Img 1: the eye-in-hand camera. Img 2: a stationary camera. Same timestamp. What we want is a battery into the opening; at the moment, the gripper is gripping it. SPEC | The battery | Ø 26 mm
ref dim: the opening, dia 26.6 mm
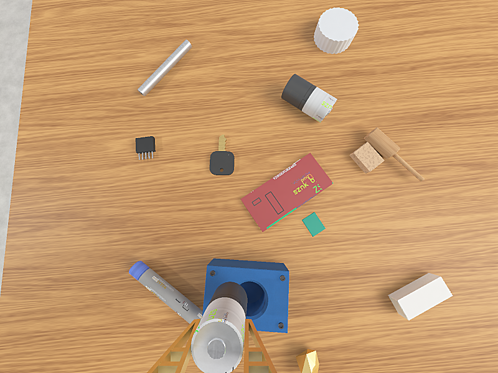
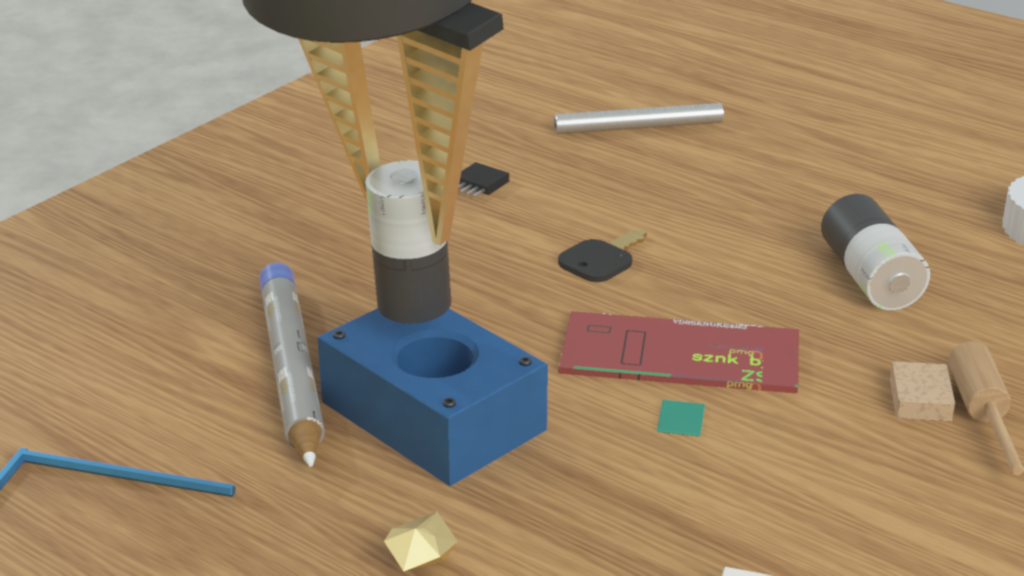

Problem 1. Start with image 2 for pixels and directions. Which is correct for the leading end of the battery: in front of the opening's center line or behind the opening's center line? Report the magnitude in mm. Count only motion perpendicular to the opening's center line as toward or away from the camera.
Behind, 13.5 mm

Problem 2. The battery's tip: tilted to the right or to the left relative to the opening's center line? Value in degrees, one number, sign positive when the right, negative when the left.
2
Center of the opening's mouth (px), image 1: [249, 299]
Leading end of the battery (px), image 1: [230, 299]
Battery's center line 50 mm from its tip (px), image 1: [216, 347]
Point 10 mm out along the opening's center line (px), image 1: [249, 305]
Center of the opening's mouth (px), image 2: [435, 353]
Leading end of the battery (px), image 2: [414, 304]
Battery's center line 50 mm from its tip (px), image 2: [404, 178]
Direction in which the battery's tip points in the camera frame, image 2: [0.04, 0.85, 0.53]
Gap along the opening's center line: 11.9 mm
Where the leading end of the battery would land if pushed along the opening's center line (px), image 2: [415, 332]
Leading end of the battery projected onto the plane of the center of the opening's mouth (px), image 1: [231, 293]

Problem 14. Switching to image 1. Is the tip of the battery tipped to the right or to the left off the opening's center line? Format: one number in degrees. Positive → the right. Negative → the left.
1

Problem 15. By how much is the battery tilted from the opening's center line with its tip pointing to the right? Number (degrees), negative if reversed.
1

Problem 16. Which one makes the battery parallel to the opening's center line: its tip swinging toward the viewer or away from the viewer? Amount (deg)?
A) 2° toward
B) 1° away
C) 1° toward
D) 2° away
D
